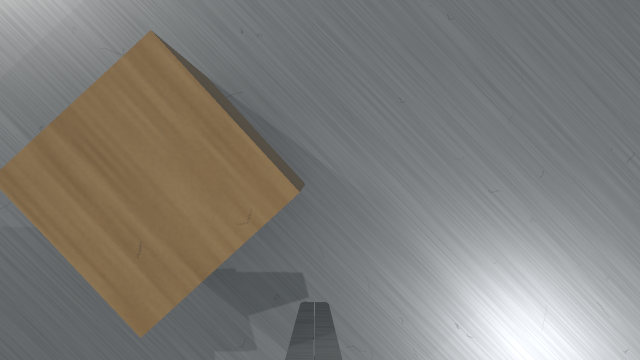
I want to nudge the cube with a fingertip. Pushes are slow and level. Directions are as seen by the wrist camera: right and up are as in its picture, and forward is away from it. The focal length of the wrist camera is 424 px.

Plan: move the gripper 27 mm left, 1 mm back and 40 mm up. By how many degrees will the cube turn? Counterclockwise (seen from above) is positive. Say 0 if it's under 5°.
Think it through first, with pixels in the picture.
The push goes from (314, 308) to (222, 171).
In the picture, it goes mostly up.
The center of mass is at (180, 182). Projected to the push's height, it's at (194, 180).
The push's line passes right of the center of mass.
Pushing up, right of the center of mass, turns it counterclockwise.
Answer: 17

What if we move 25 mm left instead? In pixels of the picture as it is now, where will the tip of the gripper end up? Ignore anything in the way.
(227, 308)
